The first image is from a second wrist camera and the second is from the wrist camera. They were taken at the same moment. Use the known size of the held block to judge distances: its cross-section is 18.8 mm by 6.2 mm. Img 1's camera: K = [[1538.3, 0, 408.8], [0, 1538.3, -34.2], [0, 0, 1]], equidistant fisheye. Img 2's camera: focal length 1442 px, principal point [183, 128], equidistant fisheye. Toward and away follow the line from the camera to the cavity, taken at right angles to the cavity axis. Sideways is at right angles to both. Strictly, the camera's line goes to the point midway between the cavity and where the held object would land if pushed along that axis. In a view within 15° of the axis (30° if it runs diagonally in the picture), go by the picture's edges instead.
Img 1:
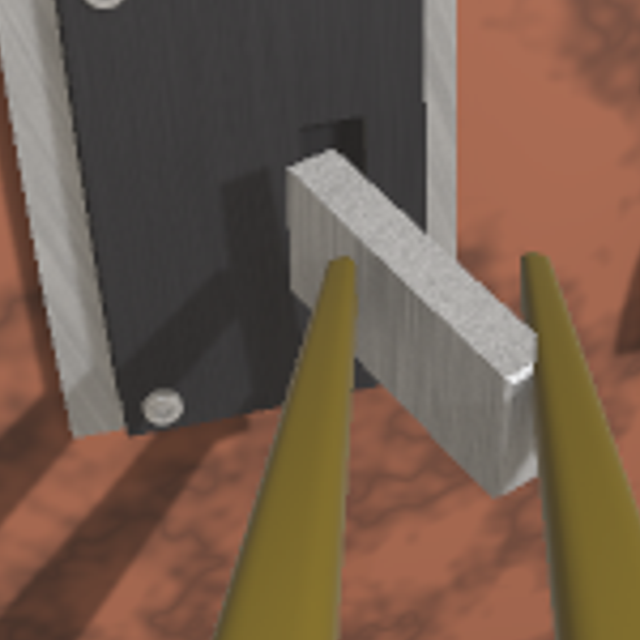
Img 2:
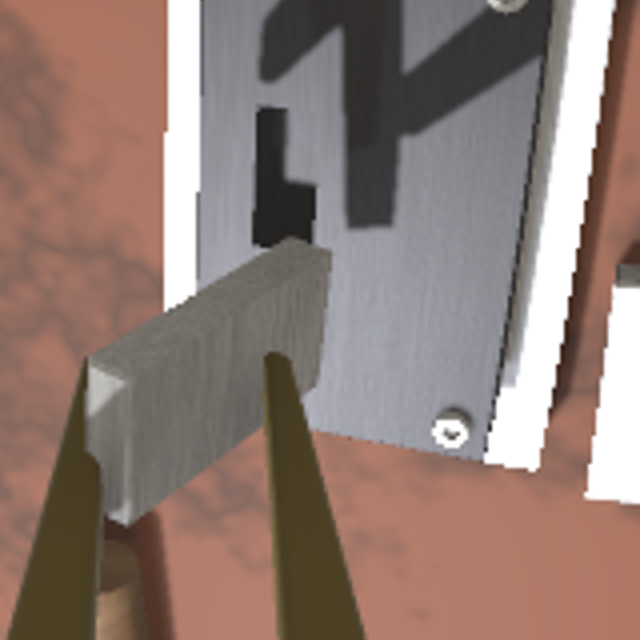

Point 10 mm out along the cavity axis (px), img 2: [266, 217]
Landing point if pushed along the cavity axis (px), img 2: [335, 247]
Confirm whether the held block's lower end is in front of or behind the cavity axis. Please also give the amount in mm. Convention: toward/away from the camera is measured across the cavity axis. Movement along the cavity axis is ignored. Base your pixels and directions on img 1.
In front, 10.5 mm
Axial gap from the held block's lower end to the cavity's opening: 16.1 mm
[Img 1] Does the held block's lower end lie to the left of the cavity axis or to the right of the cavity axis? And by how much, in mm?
Left, 4.4 mm
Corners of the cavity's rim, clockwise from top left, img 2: [257, 104], [321, 114], [312, 255], [251, 245]
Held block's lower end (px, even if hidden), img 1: [308, 217]
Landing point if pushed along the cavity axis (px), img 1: [276, 144]
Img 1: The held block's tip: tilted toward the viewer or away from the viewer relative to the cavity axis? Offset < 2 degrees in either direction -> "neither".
Toward
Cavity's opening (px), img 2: [285, 181]
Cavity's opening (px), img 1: [336, 190]
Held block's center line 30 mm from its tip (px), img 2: [161, 408]
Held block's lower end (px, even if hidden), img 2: [307, 310]
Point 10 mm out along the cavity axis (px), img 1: [357, 235]
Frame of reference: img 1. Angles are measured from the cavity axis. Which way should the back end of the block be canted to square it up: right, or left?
It should be canted left.
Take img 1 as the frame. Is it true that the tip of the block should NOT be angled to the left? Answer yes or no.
yes
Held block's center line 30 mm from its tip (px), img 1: [467, 374]
